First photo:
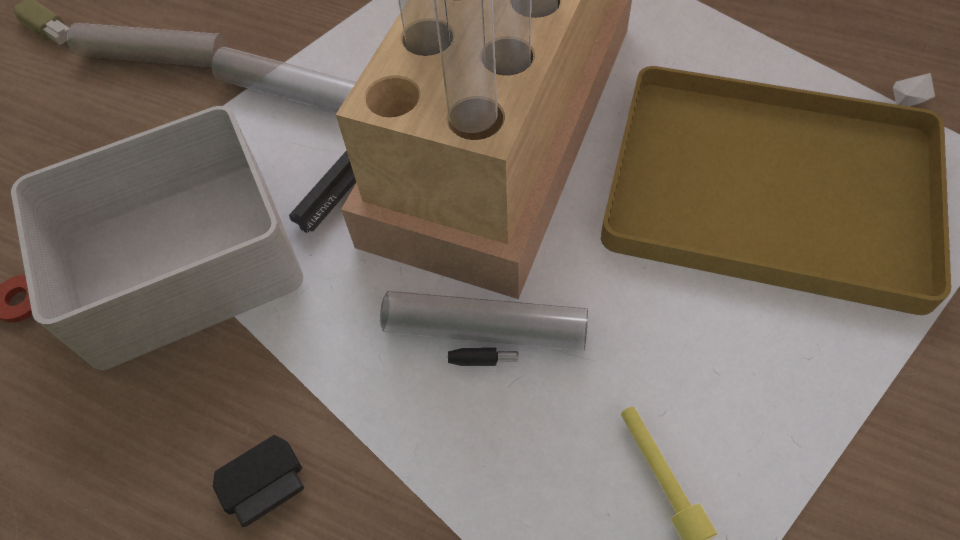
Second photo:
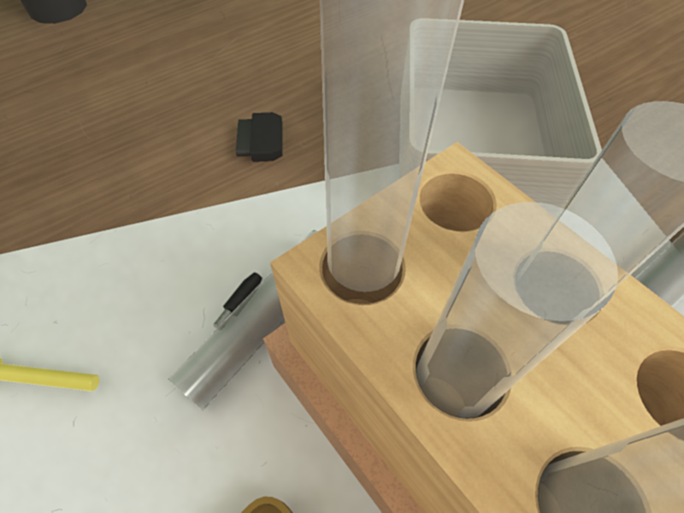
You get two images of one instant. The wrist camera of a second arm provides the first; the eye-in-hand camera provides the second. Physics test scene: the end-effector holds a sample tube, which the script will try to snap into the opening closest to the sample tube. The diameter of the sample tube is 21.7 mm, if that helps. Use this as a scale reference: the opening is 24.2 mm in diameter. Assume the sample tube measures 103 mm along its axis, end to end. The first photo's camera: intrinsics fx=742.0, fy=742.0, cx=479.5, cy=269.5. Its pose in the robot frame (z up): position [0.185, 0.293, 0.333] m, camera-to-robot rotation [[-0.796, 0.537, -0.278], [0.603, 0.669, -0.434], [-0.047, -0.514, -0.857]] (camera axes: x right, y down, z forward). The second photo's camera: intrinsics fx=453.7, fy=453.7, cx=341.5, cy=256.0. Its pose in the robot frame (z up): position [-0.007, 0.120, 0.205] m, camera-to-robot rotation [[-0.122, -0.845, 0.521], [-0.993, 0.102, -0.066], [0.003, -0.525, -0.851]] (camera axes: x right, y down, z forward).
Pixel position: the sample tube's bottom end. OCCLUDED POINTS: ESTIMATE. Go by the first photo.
(473, 115)
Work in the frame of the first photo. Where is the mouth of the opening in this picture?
(475, 117)
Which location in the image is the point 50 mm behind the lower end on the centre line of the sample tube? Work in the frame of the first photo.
(465, 24)
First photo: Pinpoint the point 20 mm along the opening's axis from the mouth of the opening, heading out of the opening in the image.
(473, 84)
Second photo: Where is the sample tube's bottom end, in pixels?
(363, 260)
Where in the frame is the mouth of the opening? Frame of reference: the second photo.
(362, 266)
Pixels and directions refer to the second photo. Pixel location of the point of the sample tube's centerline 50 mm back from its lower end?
(376, 134)
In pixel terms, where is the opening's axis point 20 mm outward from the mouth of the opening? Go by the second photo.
(365, 227)
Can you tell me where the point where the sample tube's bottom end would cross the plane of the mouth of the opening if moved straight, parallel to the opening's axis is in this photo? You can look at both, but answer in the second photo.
(363, 263)
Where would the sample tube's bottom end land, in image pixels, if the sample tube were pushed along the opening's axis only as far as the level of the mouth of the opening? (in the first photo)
(473, 118)
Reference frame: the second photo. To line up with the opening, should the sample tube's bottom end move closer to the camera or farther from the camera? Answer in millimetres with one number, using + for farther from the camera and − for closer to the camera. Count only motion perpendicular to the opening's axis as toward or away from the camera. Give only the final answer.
-1.1
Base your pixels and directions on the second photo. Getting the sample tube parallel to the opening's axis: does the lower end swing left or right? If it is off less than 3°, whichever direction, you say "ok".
ok
